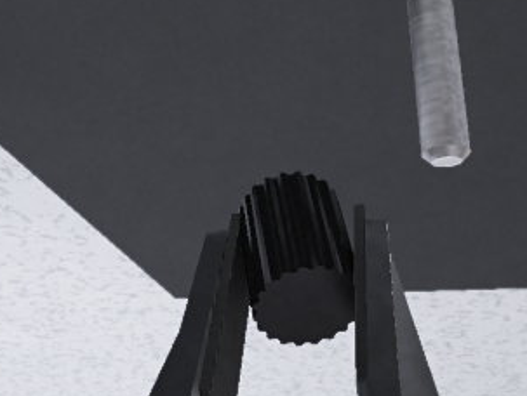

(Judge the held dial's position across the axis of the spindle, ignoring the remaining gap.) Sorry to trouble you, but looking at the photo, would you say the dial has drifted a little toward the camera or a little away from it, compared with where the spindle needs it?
away

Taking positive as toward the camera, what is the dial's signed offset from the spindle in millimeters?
-3.0 mm

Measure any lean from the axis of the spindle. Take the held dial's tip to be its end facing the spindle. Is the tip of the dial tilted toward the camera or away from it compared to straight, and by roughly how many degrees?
Away from the camera, 30.8°

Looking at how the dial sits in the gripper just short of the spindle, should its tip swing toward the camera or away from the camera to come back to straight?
Its tip should swing 30.8° toward the camera.

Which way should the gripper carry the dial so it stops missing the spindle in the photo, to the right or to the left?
It should carry it to the right.

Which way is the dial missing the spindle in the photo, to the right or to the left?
It's missing it to the left.
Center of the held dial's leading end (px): (288, 211)
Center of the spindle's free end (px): (446, 161)
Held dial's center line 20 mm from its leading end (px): (308, 306)
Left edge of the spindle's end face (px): (431, 162)
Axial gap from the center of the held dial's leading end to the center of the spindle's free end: 0.54 cm
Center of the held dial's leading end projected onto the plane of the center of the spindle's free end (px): (287, 178)
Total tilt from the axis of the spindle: 32.1°
